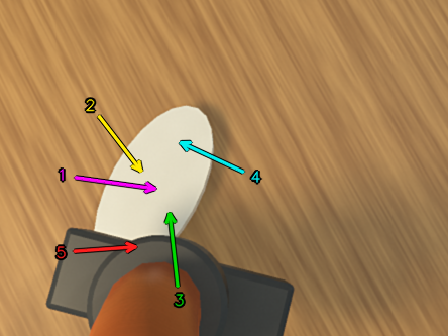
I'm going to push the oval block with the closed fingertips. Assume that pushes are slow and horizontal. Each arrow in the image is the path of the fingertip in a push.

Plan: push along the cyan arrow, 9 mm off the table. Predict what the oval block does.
It slides, and turns counterclockwise by about 25° (seen from above).
